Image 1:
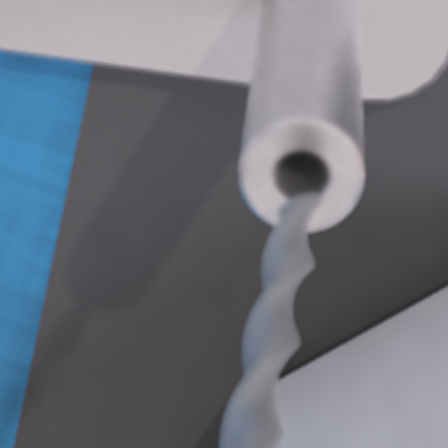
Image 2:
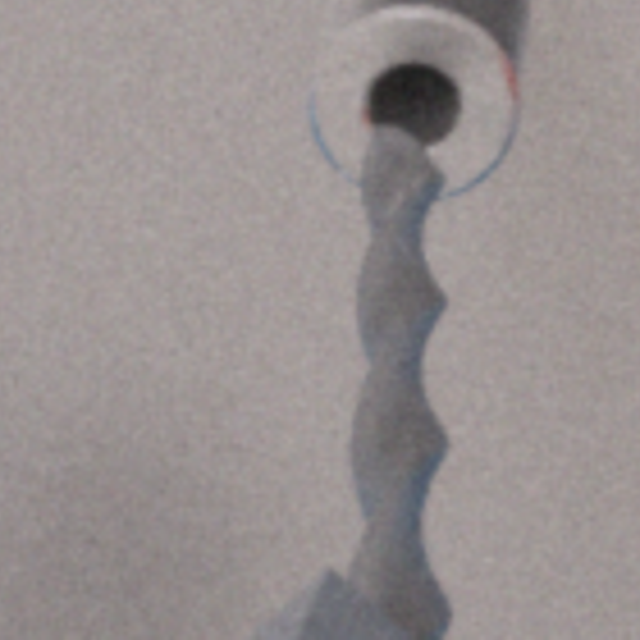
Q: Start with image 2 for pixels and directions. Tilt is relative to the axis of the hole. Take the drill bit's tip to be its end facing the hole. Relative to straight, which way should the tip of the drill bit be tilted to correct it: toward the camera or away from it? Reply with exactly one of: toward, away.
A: away
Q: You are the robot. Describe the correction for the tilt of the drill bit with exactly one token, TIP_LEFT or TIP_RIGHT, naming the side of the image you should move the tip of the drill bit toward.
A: TIP_RIGHT
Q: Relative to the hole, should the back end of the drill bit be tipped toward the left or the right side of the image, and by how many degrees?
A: Toward the left side, 5 degrees
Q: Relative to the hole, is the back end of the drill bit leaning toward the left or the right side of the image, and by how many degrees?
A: Toward the right side, 5 degrees
